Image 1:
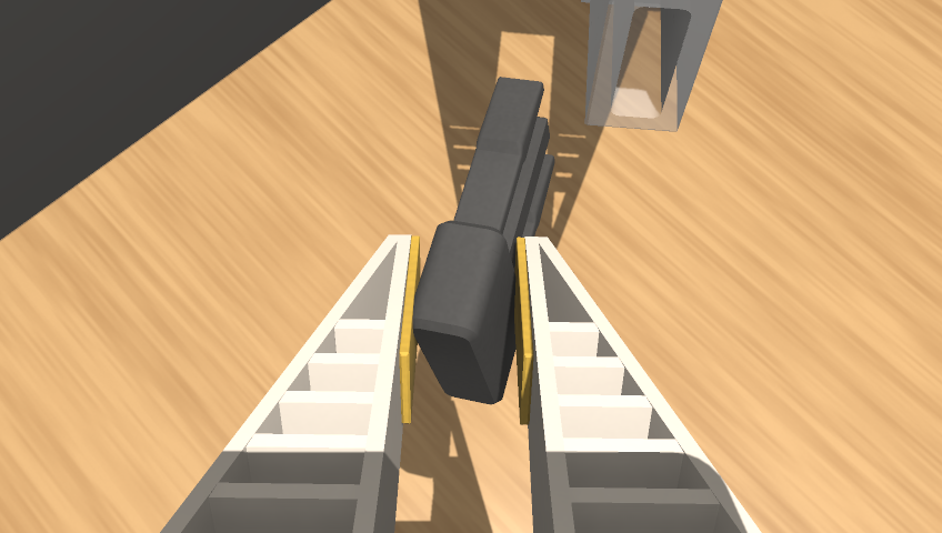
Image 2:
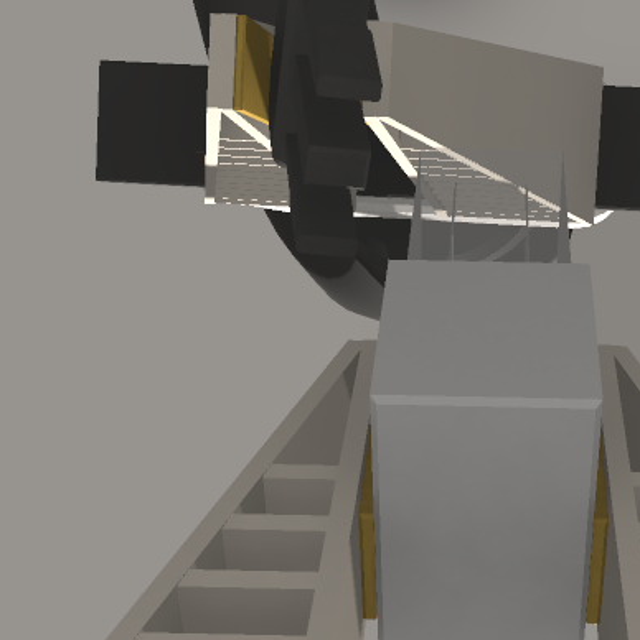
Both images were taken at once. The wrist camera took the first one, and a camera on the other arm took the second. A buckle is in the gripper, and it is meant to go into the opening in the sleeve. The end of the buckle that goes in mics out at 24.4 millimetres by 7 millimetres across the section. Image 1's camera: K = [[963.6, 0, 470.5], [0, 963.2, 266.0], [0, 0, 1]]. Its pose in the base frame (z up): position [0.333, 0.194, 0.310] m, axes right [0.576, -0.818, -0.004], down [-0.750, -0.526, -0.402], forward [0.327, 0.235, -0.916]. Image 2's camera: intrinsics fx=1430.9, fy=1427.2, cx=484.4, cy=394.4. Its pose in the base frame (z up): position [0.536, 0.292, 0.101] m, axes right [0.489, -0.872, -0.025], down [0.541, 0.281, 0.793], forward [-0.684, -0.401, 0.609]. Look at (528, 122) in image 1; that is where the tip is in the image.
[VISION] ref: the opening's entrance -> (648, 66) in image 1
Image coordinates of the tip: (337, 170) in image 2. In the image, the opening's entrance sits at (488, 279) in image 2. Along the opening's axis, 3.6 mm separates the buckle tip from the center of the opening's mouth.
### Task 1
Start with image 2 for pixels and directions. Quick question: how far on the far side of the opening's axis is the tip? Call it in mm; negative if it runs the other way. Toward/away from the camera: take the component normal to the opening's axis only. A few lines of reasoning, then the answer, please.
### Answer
Image 2: tip at (337, 170), opening at (488, 279)
Image 1: tip at (528, 122), opening at (648, 66)
Let g be the gap along the axis, d the offset away from image 2's camera, and s the offset to the right in image 2
s ≈ -18.2 mm
In image 2 it looks 11.8 mm out along the axis: 0.5 g - 0.86 d - 0.1 s = 11.8
In image 1 it looks 8.1 mm out along the axis: 0.78 g - 0.62 d + 0.03 s = 8.1
Solving: g = 3.5 mm, d = -9.6 mm
Final answer: -9.6
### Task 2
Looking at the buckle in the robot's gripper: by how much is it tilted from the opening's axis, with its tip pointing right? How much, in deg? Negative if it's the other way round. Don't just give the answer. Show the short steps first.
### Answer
Tip at (337, 170)
30 mm back along its center line: (319, 62)
If it were straight, that would be at (360, 68)
The difference has a component of 41.9 px left
At about 7.85 px/mm, that's 41.9 / 7.85 = 5.3 mm
Its rear end leans asin(5.3 / 30) = 10° that way, so its tip points right
Final answer: 10
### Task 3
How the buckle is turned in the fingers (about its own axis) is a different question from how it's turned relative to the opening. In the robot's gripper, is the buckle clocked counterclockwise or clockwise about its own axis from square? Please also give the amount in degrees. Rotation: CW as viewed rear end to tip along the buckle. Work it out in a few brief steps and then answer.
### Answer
Across its tip, its midline runs from (306, 167) to (368, 172)
Square in the fingers, that would run from (306, 172) to (369, 168)
So it's rolled about 10° counterclockwise
Final answer: 10 deg counterclockwise
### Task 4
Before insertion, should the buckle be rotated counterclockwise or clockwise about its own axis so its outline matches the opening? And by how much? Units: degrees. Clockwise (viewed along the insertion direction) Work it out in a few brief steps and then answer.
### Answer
Across its tip, its midline runs from (306, 167) to (368, 172)
Matched to the opening, that would run from (306, 171) to (369, 168)
So it's rolled about 10° counterclockwise
Final answer: 10 deg clockwise
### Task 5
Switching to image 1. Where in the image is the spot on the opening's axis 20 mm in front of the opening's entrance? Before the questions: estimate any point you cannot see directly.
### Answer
(647, 180)
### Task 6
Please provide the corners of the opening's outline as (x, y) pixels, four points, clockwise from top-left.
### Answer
(634, 5), (693, 10), (659, 118), (609, 115)
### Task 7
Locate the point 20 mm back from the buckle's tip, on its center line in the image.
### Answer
(496, 230)
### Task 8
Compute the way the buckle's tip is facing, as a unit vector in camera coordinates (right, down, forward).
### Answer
[0.26, -0.87, 0.41]
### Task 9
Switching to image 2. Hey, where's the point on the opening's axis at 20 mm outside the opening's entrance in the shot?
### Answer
(490, 199)
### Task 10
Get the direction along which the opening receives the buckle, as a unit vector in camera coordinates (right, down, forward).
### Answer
[-0.01, 0.57, -0.82]
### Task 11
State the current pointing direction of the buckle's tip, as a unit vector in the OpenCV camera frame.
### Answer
[0.16, 0.59, -0.79]
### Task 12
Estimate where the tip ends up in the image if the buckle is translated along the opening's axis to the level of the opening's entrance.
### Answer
(334, 184)
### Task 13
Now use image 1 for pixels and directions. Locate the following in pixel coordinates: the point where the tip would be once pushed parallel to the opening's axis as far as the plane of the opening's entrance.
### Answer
(529, 104)
